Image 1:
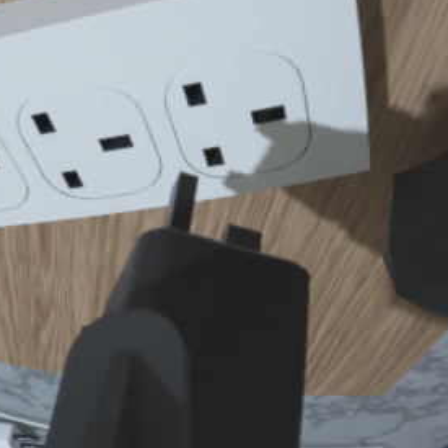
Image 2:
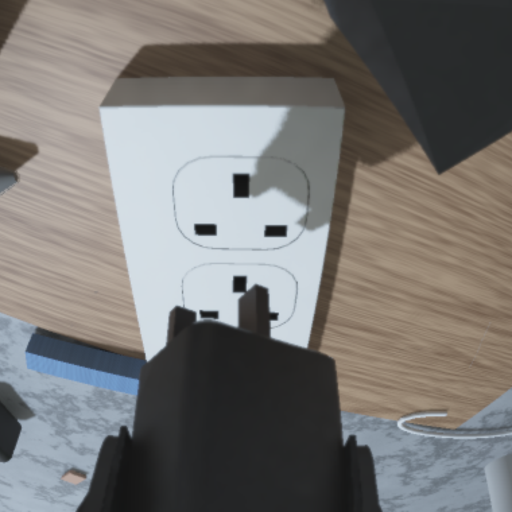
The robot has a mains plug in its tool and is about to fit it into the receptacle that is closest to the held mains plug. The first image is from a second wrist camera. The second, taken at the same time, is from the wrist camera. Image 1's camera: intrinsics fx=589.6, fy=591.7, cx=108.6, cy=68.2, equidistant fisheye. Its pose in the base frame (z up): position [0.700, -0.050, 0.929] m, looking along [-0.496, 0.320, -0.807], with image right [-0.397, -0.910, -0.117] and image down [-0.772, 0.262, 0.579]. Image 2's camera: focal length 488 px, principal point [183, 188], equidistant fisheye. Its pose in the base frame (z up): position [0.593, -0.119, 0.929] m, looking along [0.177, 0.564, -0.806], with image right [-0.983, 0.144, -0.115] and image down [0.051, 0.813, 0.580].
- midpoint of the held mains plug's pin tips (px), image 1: [211, 222]
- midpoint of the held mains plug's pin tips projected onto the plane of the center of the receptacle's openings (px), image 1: [209, 126]
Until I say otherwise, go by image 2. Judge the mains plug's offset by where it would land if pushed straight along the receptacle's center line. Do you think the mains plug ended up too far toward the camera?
No
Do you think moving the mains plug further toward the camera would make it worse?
No
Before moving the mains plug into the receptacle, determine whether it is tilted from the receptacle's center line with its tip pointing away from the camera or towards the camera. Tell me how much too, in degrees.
towards, 7°
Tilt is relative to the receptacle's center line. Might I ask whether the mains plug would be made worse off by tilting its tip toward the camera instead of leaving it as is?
Yes
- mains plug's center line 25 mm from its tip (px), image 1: [195, 323]
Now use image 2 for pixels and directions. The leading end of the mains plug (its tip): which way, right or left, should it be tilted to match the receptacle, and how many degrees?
Right, 2°
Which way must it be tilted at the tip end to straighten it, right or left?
right
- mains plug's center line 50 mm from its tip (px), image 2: [234, 497]
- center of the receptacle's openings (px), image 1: [240, 120]
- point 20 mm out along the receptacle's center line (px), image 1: [244, 176]
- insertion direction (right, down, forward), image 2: [0.12, -0.58, 0.81]
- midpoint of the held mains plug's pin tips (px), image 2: [237, 306]
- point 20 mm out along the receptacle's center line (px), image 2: [239, 251]
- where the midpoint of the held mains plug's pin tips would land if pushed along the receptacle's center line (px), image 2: [240, 227]
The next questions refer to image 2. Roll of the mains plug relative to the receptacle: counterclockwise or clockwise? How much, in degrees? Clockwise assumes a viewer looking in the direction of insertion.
clockwise, 32°
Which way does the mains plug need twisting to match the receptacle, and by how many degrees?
Counterclockwise, 32°
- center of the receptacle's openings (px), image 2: [240, 206]
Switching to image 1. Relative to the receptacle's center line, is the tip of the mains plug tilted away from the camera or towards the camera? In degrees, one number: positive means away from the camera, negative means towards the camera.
-3
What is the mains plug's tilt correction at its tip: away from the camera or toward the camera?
The tip needs 3° away from the camera.
